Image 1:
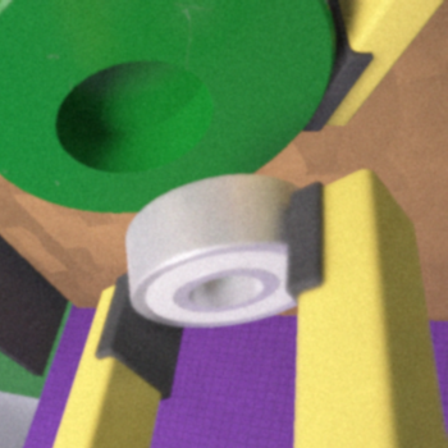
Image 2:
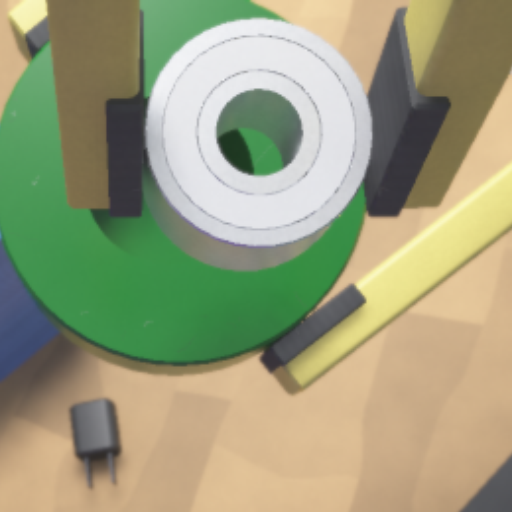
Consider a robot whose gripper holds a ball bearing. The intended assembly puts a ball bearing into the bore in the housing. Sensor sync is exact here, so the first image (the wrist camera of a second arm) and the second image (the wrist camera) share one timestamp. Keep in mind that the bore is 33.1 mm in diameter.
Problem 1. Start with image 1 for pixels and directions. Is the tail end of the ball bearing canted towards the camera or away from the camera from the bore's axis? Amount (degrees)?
Towards, 1.2°
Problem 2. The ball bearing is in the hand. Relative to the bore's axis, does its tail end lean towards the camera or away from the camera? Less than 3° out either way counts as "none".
none
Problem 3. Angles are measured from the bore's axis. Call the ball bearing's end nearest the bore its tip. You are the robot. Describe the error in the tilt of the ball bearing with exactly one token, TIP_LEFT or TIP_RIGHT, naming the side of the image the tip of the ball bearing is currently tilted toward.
TIP_LEFT
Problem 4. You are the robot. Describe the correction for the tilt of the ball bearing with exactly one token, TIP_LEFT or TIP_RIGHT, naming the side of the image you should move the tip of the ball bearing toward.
TIP_RIGHT
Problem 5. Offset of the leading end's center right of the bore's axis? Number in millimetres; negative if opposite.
13.7
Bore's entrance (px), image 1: (132, 124)
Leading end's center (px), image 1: (214, 231)
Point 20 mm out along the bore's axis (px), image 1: (137, 203)
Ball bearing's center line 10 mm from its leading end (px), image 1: (222, 278)
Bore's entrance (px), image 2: (168, 178)
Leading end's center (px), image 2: (243, 167)
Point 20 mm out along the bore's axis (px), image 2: (174, 134)
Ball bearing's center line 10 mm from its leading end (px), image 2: (255, 140)
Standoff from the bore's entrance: 28.2 mm
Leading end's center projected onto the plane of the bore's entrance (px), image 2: (222, 224)
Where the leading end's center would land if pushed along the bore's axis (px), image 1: (198, 114)
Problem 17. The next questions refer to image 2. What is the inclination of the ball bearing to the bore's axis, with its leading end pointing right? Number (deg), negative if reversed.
-1.9
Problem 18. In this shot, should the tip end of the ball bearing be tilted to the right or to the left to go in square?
It should be tilted to the right.
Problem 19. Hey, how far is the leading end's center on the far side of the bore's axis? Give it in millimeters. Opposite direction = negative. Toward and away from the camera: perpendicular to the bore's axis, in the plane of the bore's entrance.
-6.2
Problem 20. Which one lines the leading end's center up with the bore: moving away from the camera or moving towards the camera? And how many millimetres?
Away, 6.2 mm
